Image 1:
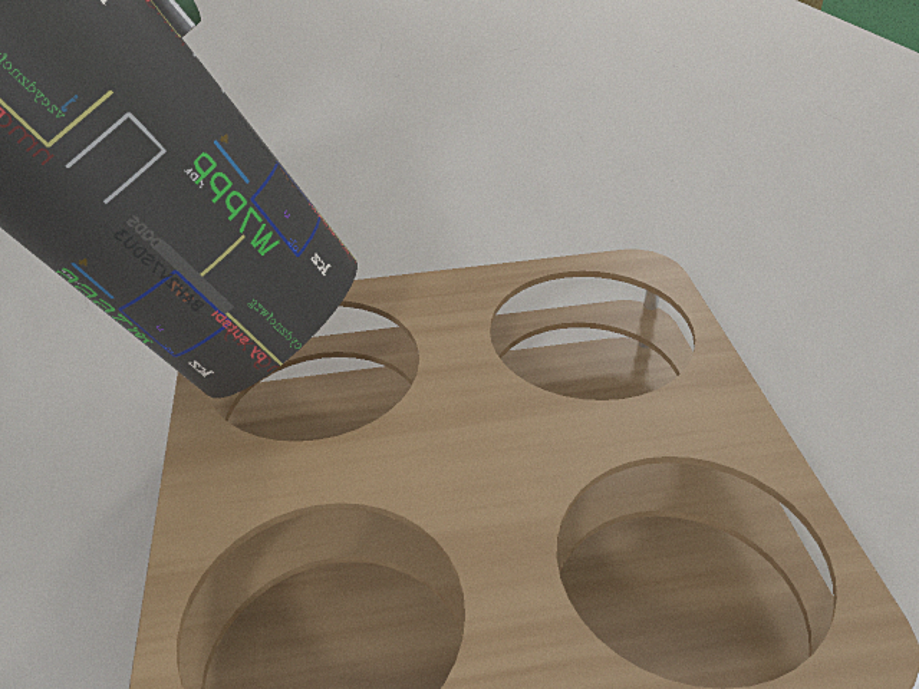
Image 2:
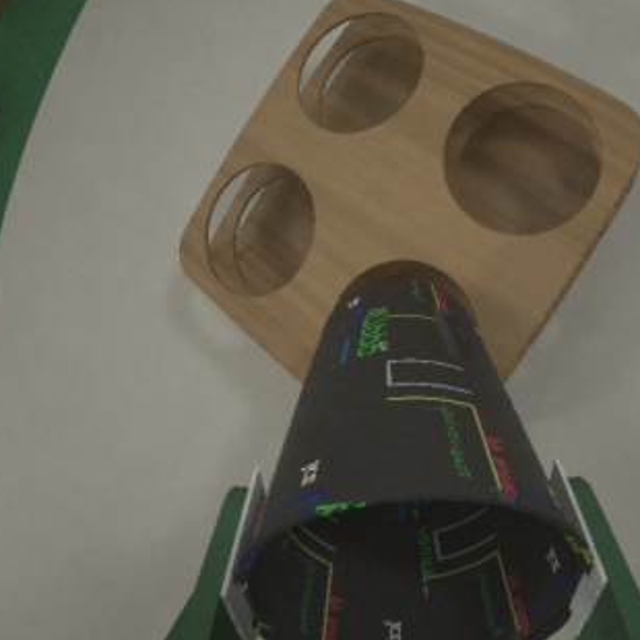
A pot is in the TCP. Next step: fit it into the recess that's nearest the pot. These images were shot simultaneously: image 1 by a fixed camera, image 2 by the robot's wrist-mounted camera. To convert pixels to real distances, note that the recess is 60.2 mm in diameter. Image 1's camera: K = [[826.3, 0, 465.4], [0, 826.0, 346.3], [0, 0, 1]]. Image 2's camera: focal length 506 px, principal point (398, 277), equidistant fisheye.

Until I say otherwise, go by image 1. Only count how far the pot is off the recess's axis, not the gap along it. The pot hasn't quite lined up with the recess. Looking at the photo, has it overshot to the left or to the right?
It has overshot to the left.
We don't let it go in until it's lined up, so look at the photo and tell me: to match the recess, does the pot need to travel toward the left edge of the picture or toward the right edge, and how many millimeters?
Toward the right edge, 6.8 mm
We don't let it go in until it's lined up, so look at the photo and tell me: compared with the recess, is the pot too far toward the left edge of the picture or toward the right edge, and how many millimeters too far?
Toward the left edge, 6.8 mm
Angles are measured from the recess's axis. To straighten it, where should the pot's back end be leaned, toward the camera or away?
It should be leaned toward the camera.
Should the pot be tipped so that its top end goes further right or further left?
right
